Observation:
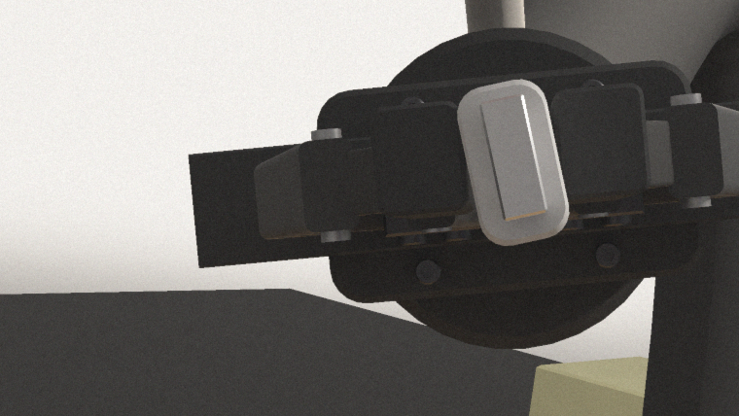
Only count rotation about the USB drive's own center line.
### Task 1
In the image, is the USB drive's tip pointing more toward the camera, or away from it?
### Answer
toward
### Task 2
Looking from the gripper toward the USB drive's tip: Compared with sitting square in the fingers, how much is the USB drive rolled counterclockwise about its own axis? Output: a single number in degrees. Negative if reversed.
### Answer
-7
